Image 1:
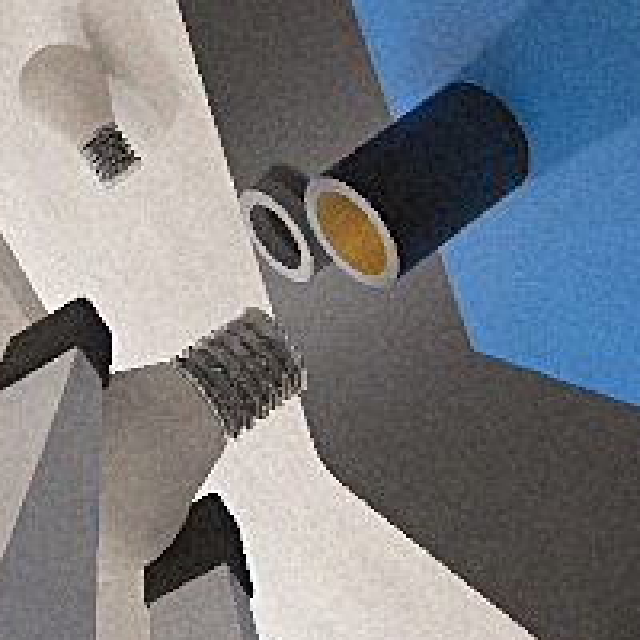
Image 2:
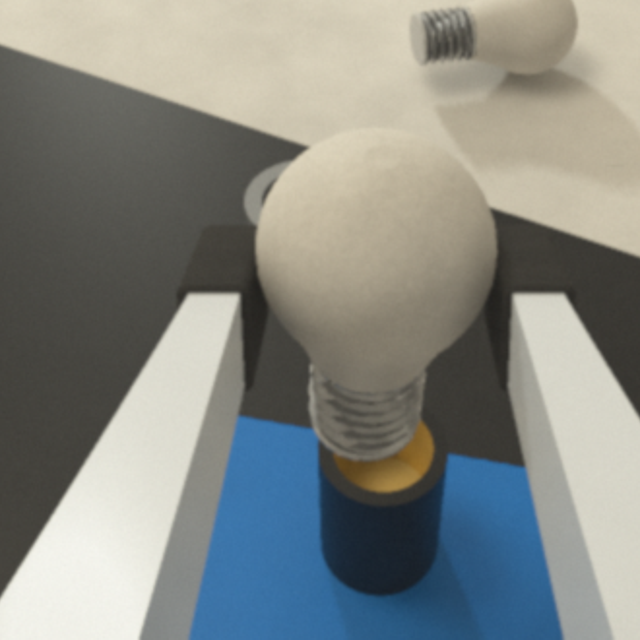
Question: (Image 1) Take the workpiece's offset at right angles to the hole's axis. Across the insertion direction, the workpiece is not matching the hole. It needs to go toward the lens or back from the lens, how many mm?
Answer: Back from the lens, 11.6 mm.
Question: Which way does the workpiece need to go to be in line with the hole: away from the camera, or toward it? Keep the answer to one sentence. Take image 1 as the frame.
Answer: It needs to go away from the camera.
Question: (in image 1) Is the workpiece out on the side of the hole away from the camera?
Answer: No
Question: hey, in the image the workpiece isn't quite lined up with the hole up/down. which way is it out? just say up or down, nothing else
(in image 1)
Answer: down
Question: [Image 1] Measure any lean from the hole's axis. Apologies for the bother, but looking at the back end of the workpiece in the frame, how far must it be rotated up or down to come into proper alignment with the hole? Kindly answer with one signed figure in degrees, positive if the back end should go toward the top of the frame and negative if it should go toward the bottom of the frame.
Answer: -2°
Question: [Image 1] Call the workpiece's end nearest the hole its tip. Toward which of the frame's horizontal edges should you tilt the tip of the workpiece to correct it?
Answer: Toward the top edge
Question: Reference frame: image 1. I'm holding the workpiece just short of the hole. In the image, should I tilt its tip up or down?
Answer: Up
